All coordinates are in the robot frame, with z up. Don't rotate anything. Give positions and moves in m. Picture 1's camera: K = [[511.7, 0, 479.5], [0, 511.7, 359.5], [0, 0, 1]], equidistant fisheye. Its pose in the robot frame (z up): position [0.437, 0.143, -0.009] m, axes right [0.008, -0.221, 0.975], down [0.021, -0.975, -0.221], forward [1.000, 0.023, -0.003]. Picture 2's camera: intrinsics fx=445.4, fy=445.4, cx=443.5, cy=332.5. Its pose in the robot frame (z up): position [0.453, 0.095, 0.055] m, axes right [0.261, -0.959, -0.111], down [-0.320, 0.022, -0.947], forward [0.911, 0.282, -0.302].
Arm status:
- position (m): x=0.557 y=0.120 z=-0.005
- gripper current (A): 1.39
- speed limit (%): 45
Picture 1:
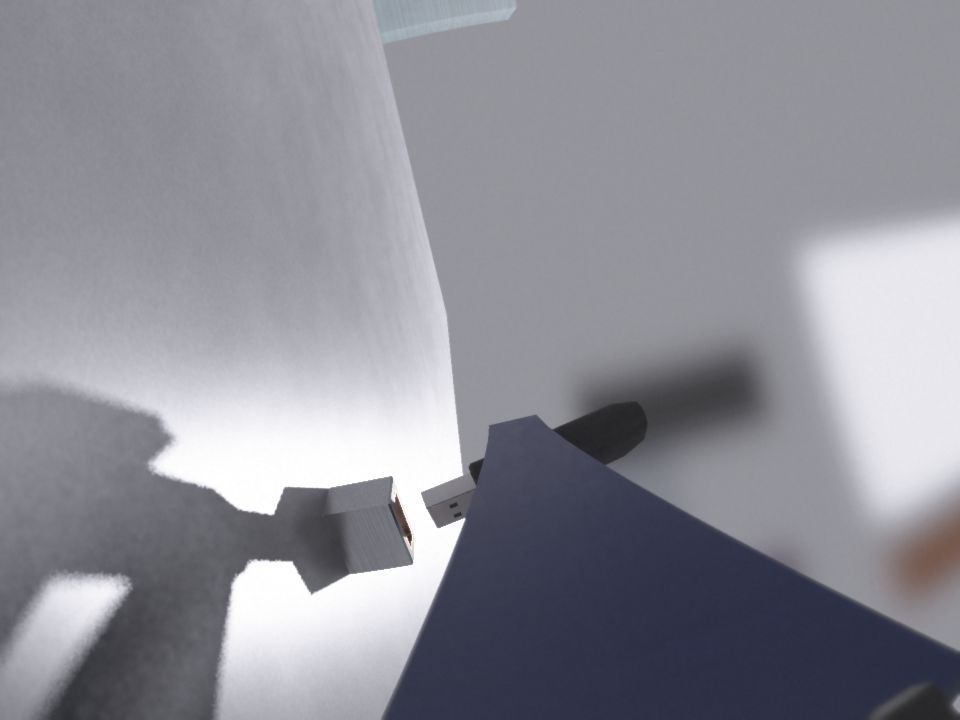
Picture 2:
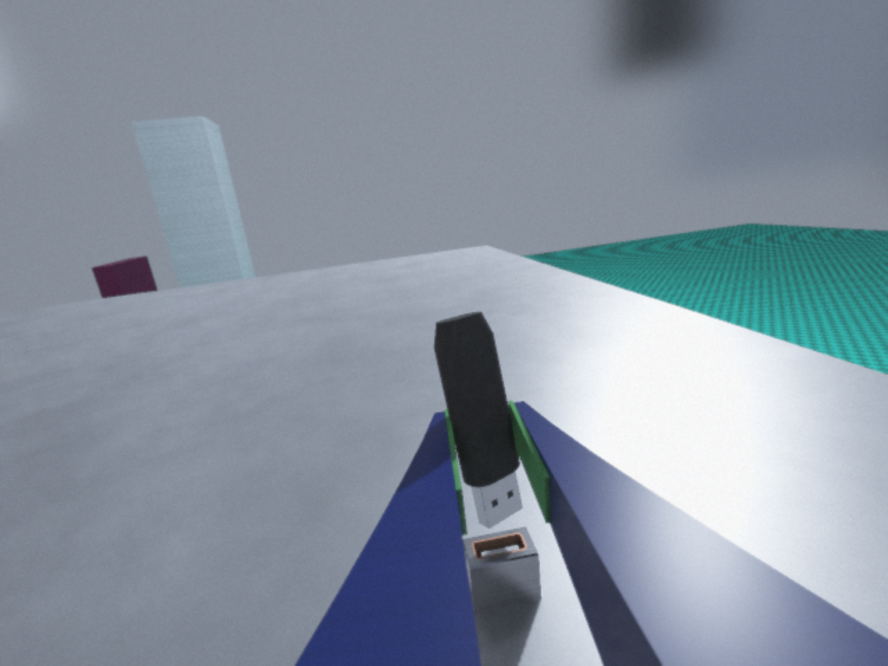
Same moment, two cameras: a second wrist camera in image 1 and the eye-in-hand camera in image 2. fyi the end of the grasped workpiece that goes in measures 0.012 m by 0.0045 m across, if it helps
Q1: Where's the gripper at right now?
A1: x=0.557 y=0.120 z=-0.005
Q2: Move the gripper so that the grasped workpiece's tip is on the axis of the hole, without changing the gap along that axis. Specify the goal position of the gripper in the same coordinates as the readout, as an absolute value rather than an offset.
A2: x=0.552 y=0.120 z=-0.005
